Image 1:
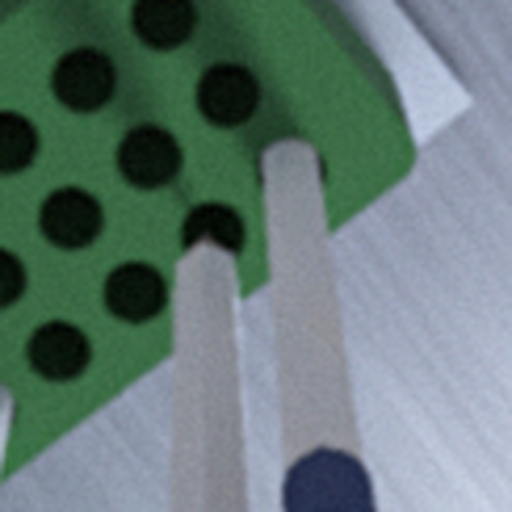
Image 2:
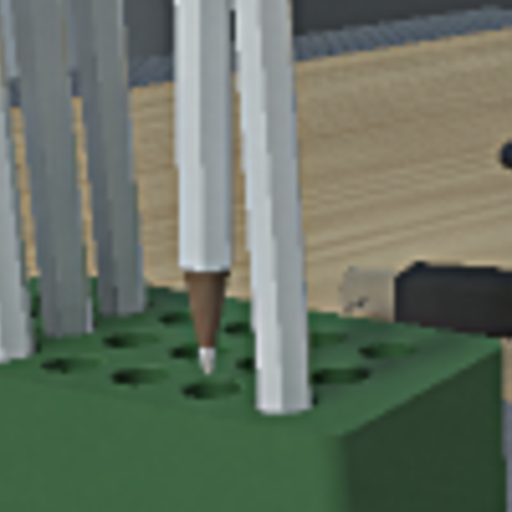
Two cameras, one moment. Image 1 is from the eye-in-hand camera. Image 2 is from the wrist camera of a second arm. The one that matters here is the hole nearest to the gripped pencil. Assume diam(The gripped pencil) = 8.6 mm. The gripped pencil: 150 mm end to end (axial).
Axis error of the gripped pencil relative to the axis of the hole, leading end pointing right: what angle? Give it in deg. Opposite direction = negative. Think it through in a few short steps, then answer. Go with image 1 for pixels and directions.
Leading end at (205, 240)
50 mm back along its center line: (208, 350)
If it were straight, that would be at (203, 373)
The difference has a component of 4.5 px right
At about 8.61 px/mm, that's 4.5 / 8.61 = 0.5 mm
Its back end leans asin(0.5 / 50) = 1° that way, so its leading end points left
=> -1
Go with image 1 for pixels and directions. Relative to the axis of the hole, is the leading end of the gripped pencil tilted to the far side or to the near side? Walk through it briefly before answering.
If it were straight, the gripped pencil would be seen about 18° from end-on
It's seen about 15° from end-on
Its back end leans 18 - 15 = 3° to the near side, so its leading end points to the far side
=> Far side
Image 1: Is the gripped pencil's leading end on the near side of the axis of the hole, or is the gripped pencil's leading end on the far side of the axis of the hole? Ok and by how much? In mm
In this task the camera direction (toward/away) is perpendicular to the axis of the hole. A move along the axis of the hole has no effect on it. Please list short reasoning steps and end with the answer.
Image 1: leading end at (205, 240), hole at (212, 233)
Image 2: leading end at (207, 373), hole at (212, 387)
Let g be the gap along the axis, d the offset away from image 1's camera, and s the offset to the right in image 1
s ≈ -0.9 mm
In image 1 it looks 1.0 mm out along the axis: 0.31 g + 0.95 d = 1.0
In image 2 it looks 2.2 mm out along the axis: 0.95 g - 0.06 d - 0.32 s = 2.2
Solving: g = 2.0 mm, d = 0.4 mm
=> Far side, 0.4 mm
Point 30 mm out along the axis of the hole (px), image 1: (211, 306)
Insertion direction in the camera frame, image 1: [0.00, -0.28, 0.96]
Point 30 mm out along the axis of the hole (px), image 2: (198, 197)
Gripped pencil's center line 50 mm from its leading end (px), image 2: (204, 49)
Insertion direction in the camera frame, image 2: [0.01, 0.95, 0.30]
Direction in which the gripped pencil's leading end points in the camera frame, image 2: [-0.05, 0.96, 0.28]
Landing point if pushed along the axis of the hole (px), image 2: (208, 386)
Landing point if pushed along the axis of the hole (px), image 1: (205, 235)
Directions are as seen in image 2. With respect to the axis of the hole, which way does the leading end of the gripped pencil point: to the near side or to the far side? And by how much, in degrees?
0 deg
